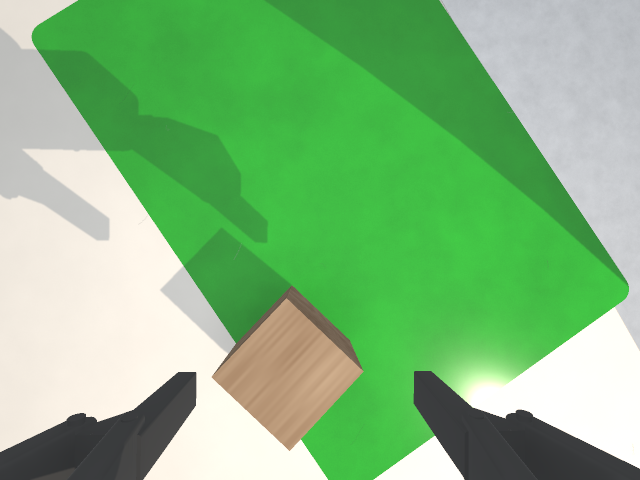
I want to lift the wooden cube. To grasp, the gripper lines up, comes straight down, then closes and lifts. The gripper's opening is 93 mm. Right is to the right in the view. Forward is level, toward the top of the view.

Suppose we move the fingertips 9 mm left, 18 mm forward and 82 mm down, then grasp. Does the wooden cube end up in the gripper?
No.

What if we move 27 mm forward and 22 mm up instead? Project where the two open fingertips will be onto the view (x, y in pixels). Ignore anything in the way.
(175, 340) and (433, 340)

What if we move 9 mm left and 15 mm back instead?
(174, 426) and (393, 424)
